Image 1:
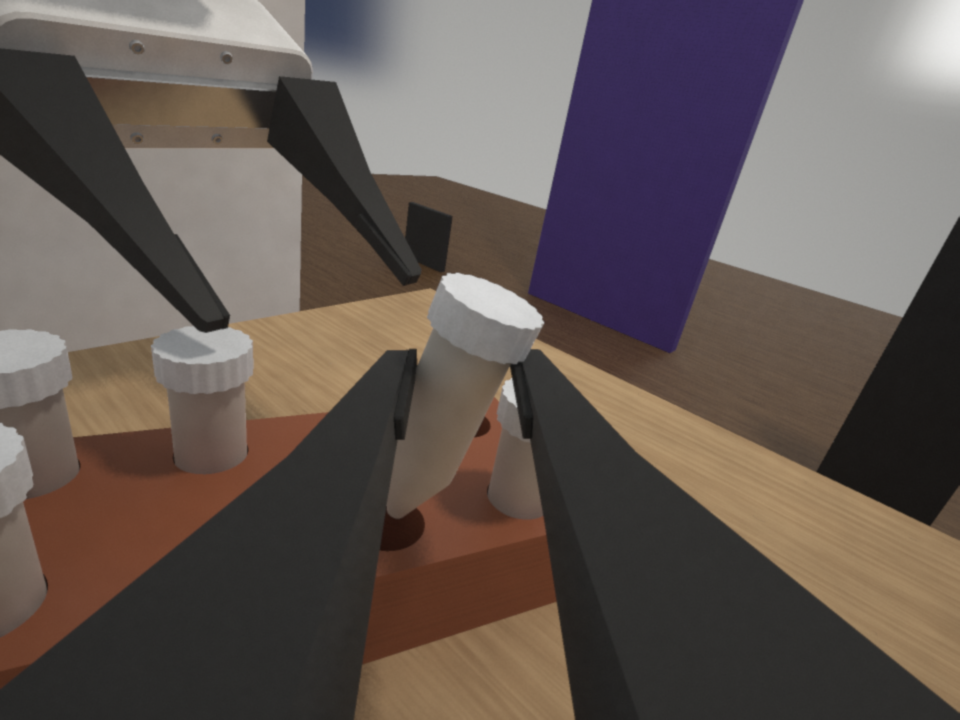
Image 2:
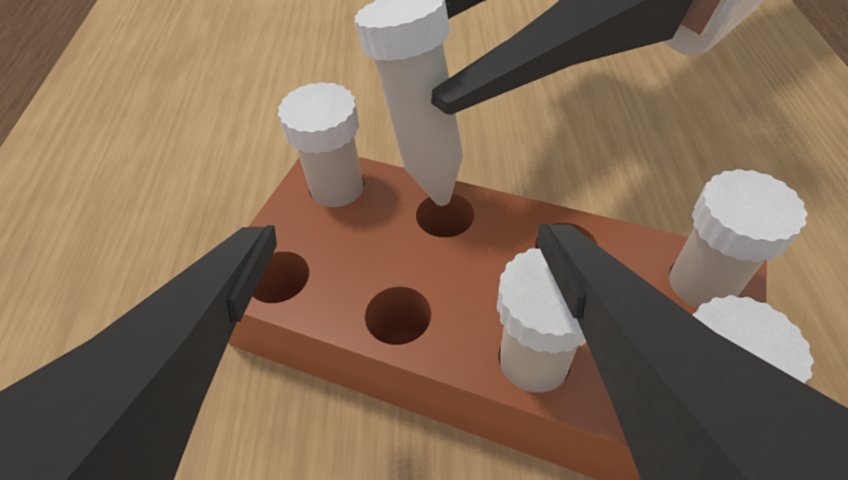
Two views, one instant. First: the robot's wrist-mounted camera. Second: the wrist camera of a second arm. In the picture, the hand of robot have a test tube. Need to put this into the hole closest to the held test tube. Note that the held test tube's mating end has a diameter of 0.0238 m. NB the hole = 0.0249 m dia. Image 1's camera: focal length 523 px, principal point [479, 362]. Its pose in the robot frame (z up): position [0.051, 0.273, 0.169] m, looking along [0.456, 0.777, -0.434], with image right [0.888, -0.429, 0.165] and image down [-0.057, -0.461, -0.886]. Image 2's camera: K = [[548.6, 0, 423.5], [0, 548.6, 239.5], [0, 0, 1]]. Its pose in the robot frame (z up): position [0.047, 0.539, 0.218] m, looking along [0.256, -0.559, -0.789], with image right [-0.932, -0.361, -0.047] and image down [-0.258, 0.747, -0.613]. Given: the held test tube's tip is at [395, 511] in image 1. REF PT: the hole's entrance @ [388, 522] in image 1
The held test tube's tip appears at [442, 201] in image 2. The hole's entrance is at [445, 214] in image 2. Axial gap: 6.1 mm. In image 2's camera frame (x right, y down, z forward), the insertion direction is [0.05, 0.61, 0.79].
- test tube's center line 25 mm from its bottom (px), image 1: [422, 454]
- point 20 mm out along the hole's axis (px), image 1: [393, 475]
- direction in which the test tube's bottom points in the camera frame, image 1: [-0.39, 0.82, 0.41]
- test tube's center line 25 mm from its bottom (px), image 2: [431, 151]
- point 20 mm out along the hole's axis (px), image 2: [444, 181]
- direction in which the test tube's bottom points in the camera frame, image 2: [0.20, 0.73, 0.65]
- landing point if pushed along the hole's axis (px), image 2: [443, 210]
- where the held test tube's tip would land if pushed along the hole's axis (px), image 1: [394, 525]
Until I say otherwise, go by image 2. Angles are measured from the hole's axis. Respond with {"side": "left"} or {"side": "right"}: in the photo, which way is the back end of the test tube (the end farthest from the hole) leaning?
{"side": "left"}
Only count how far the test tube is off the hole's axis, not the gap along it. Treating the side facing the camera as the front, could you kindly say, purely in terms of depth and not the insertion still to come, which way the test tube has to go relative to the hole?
Toward the front
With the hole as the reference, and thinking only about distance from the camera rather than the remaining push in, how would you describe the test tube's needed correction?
Closer to the camera
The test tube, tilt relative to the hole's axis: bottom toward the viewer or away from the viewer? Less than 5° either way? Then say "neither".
toward
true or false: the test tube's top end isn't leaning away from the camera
false
